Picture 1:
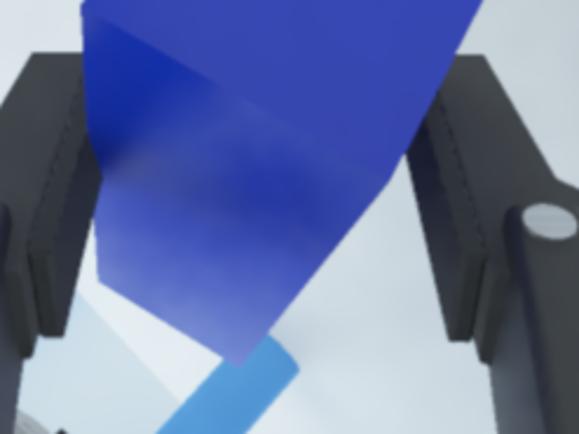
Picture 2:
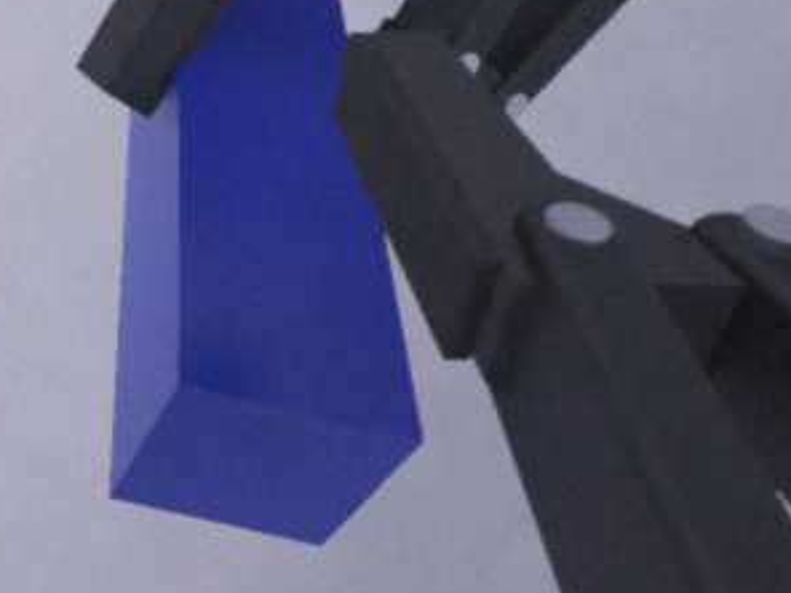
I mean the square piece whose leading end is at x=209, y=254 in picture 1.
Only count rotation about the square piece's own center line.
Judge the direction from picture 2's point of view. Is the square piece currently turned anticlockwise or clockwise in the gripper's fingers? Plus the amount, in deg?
anticlockwise, 29°
